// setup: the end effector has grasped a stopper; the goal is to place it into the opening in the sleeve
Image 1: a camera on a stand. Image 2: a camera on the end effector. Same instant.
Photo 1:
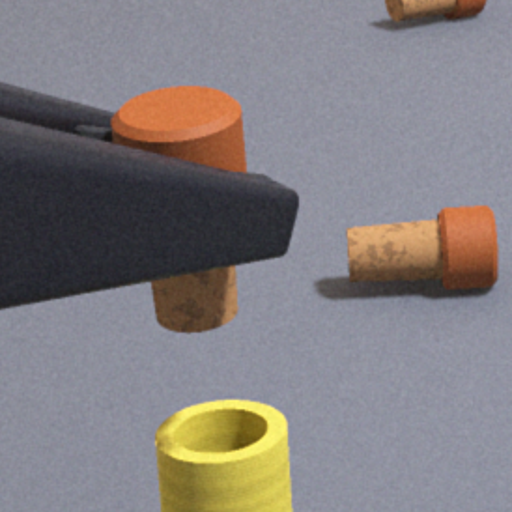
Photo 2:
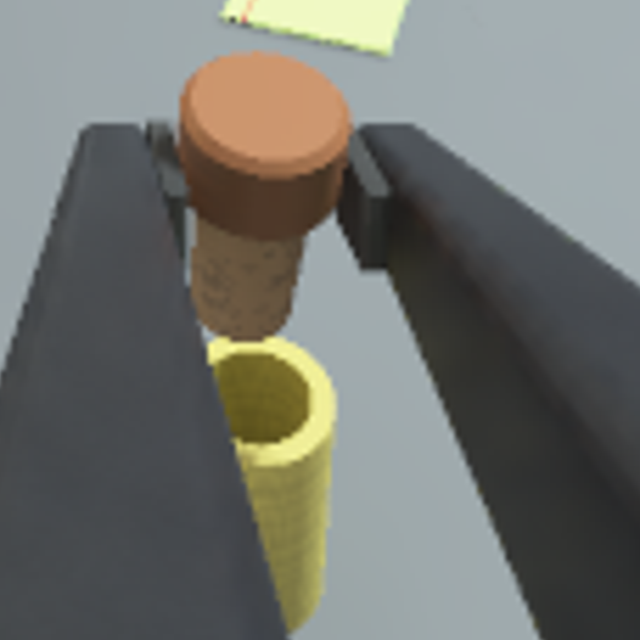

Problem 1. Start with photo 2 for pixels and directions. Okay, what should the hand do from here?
Tilt the stopper's back end 4.0° left and 3.5° to the far side, pivoting on its bottom. Move the stopper 1.9 mm right and 1.3 mm to the far side. Then guide it straight in.
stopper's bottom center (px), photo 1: (197,312)
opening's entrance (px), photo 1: (221,430)
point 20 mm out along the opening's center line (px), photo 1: (210,285)
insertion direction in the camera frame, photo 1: [0.03, 0.96, 0.27]
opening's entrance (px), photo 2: (255,396)
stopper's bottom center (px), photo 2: (240,300)
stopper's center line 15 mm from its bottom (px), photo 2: (253,200)
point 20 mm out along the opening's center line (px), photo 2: (259,264)
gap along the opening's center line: 16.0 mm
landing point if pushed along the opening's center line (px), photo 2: (238,404)
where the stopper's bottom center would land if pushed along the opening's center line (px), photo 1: (205,427)
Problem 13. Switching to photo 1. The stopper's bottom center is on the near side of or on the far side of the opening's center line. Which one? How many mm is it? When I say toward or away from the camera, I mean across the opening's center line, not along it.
far side, 1.2 mm
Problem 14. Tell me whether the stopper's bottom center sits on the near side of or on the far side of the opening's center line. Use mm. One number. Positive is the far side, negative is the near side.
1.2
